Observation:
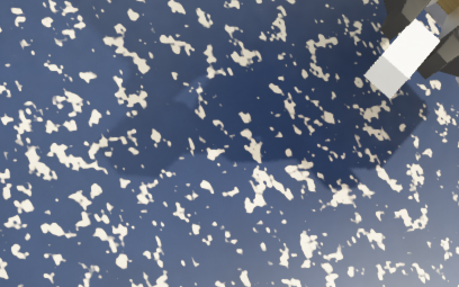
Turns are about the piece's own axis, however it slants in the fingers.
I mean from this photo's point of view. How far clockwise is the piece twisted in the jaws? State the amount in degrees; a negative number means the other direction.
-7.5

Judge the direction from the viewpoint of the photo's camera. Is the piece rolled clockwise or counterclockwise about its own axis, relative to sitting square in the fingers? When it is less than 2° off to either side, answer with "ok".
Counterclockwise

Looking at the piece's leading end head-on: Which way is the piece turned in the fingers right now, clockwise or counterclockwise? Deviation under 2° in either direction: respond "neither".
Counterclockwise

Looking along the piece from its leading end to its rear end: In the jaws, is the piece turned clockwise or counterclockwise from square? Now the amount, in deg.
Counterclockwise, 7.5°
